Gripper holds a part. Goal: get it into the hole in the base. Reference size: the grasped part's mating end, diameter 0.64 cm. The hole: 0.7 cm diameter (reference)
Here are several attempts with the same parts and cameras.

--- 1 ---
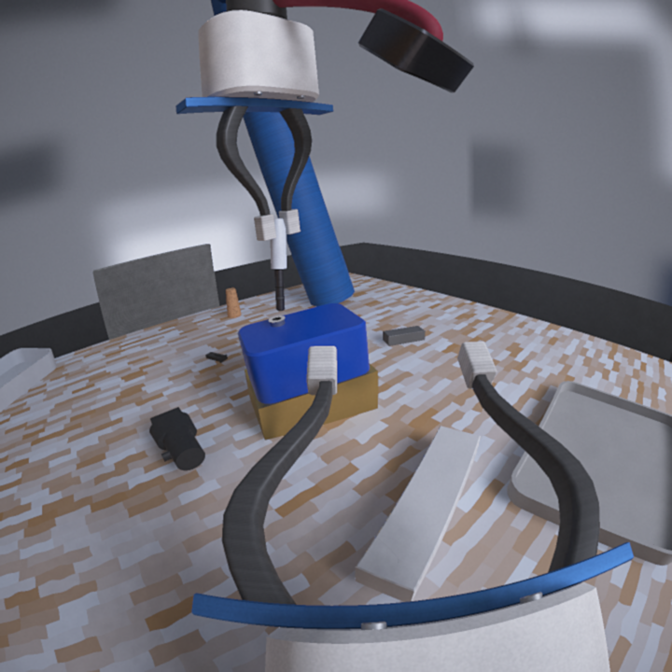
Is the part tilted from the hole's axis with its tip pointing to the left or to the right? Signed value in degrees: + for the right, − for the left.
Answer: -8
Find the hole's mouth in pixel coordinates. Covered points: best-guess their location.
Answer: (276, 318)

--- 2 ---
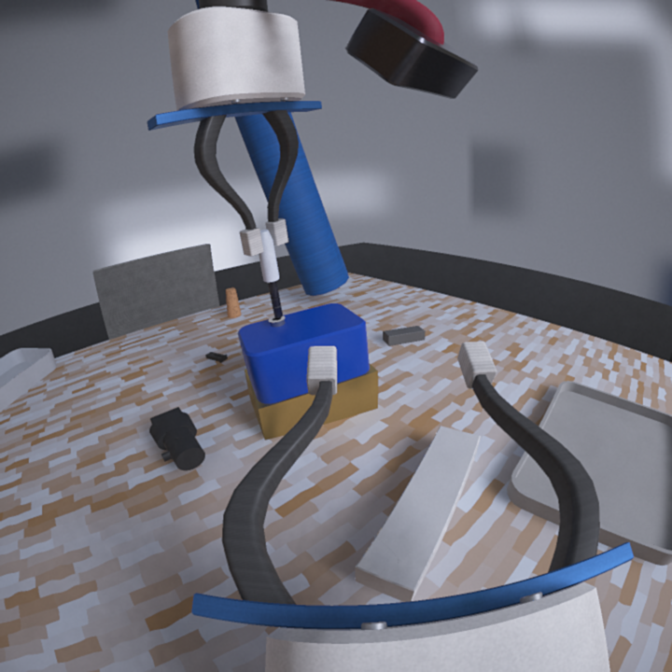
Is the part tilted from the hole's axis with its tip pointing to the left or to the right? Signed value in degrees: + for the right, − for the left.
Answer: 0
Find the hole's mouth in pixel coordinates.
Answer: (276, 318)

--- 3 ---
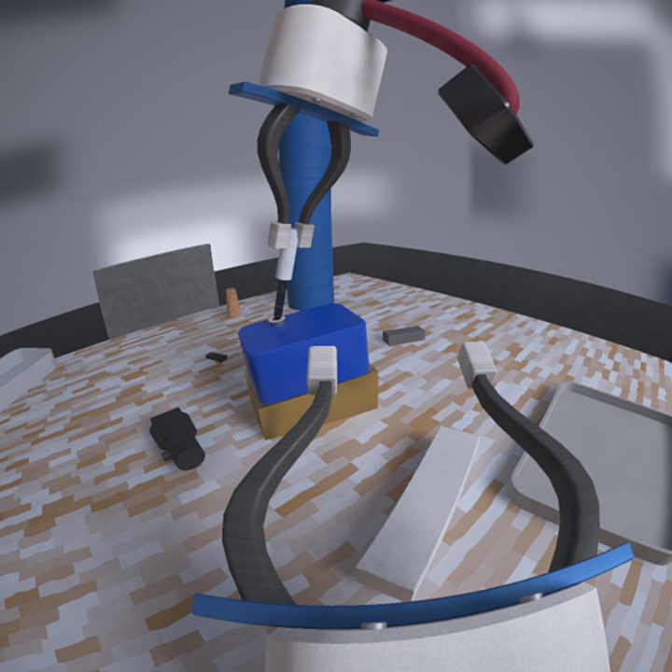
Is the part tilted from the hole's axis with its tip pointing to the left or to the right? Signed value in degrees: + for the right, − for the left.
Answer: -17
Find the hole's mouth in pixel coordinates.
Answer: (276, 318)

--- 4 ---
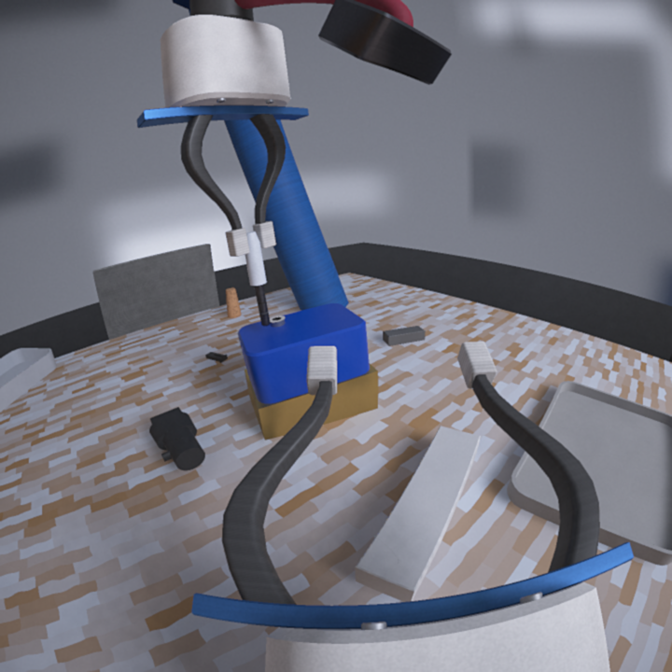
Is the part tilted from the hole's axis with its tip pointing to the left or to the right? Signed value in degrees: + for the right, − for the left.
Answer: -1
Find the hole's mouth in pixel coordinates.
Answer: (276, 318)

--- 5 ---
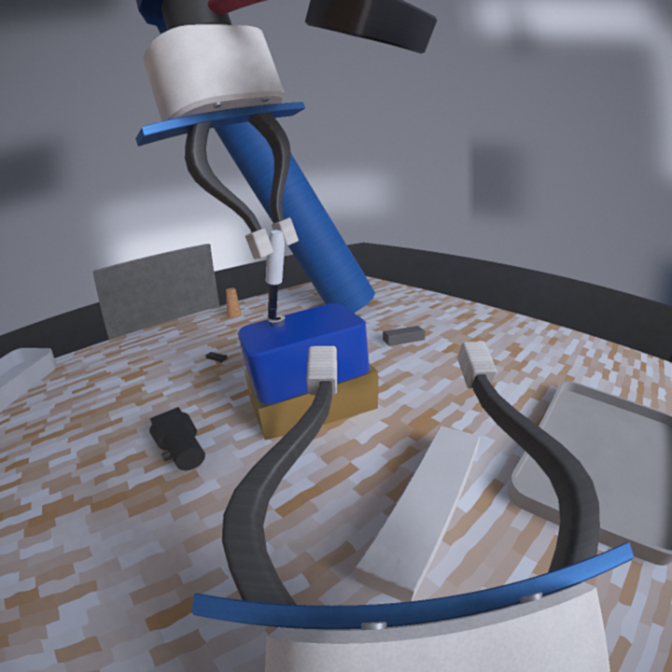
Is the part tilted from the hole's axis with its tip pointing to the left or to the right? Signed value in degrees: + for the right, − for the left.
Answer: -11
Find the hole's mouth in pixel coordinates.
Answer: (276, 318)

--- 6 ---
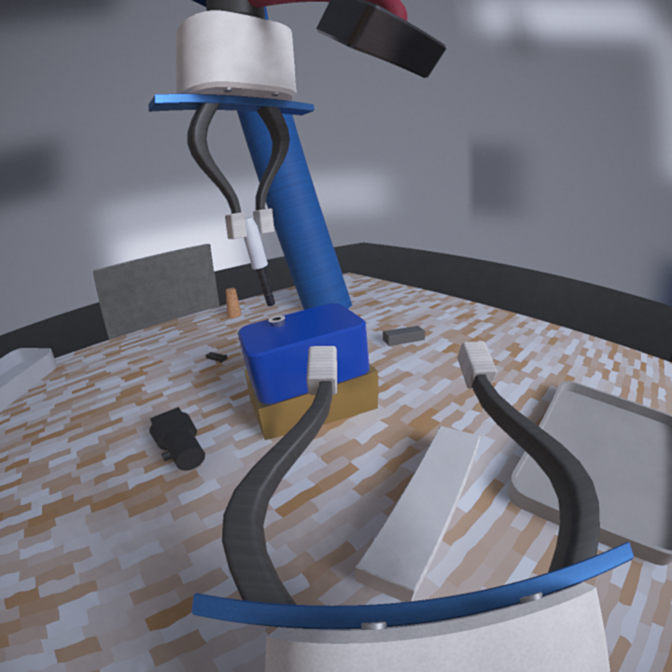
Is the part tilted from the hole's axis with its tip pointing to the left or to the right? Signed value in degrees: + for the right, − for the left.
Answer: 5
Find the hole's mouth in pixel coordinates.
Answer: (276, 318)

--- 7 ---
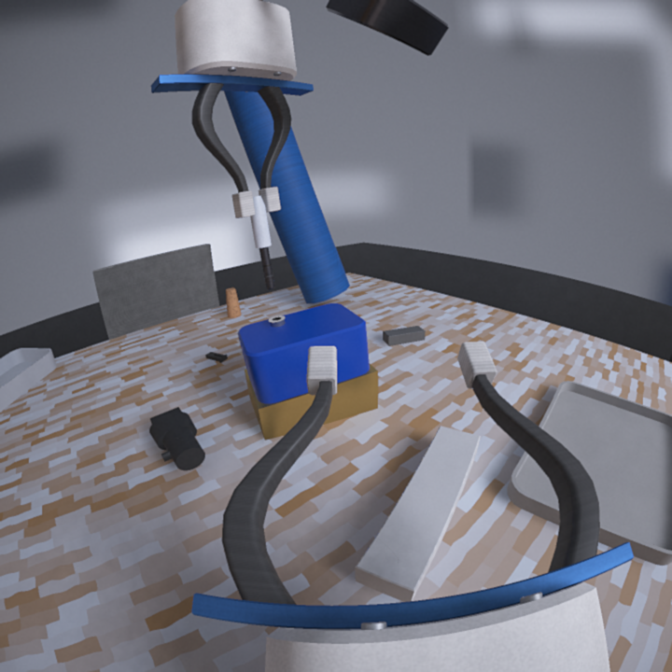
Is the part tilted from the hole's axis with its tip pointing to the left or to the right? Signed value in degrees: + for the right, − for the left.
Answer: 0
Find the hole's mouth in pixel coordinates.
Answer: (276, 318)

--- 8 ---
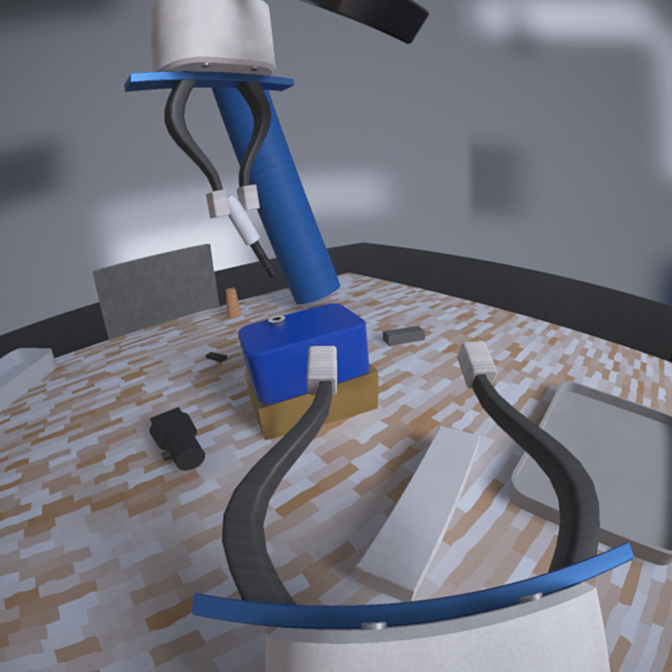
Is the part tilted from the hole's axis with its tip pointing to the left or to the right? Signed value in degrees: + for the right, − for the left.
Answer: 19
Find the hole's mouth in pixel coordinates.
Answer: (276, 318)
